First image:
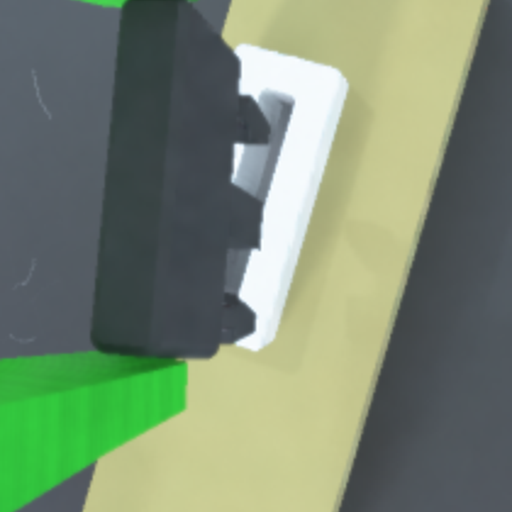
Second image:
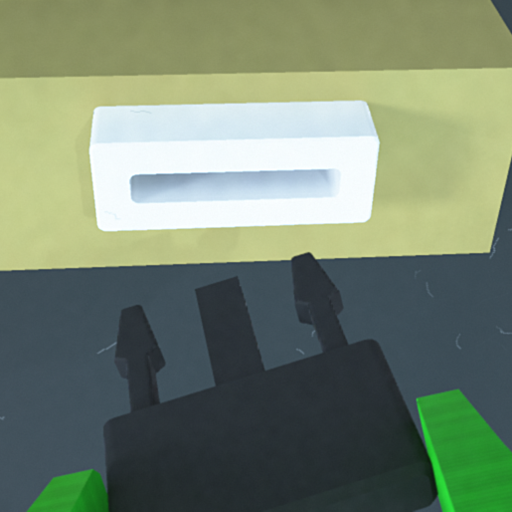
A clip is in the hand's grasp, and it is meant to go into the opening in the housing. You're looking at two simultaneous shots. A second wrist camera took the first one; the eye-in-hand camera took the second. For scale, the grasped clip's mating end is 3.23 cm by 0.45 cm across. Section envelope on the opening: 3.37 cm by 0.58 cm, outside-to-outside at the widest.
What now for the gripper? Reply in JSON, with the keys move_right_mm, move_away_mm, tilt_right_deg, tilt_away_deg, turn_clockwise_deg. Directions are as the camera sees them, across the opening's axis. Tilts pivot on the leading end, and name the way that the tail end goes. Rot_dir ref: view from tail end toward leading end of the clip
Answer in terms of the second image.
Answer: {"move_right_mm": 3.9, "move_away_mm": -4.5, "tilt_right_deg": -6, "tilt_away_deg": 5, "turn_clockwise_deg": 14}
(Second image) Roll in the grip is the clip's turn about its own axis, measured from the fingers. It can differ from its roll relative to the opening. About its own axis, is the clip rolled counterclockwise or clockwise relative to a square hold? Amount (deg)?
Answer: Clockwise, 0.4°
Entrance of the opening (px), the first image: x=248, y=196
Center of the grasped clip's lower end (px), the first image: x=247, y=226
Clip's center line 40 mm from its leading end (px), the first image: x=150, y=175
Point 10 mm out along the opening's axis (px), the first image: x=235, y=193
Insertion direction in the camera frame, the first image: [0.17, 0.03, 0.98]
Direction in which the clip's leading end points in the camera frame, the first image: [0.23, 0.16, 0.96]
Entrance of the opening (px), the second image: x=236, y=186
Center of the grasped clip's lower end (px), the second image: x=219, y=291
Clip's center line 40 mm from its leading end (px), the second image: x=273, y=508
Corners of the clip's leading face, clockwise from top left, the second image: x=119, y=310, x=311, y=251, x=317, y=274, x=128, y=332
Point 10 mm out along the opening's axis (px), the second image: x=240, y=225
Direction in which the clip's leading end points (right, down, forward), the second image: [-0.19, -0.55, 0.82]
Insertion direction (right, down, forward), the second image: [-0.09, -0.63, 0.78]
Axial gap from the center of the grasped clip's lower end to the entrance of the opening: 19.4 mm
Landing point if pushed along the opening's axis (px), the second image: x=213, y=210
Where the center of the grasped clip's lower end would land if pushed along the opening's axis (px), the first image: x=271, y=227
